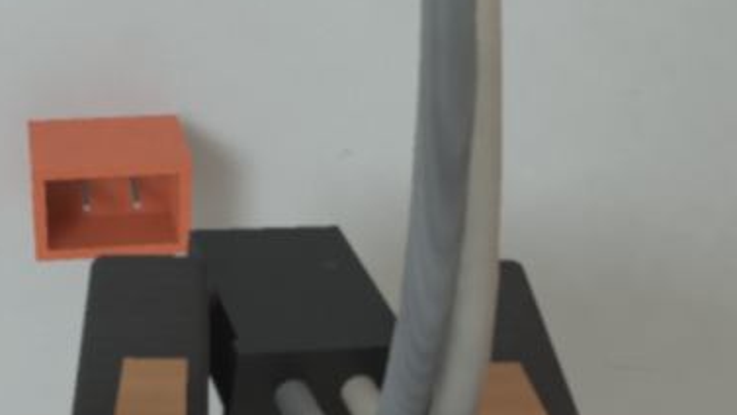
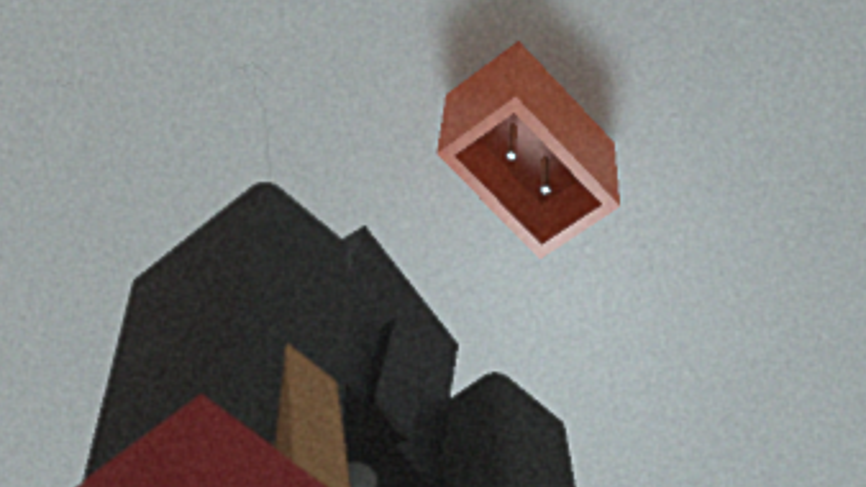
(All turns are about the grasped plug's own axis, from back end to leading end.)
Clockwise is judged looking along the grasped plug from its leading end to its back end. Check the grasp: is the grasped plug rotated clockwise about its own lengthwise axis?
no
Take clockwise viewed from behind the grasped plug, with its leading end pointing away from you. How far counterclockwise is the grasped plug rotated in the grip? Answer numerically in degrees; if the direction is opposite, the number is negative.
-5
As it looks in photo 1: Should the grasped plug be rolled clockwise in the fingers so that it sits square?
no
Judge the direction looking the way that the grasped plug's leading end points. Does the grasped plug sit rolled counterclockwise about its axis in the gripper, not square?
no
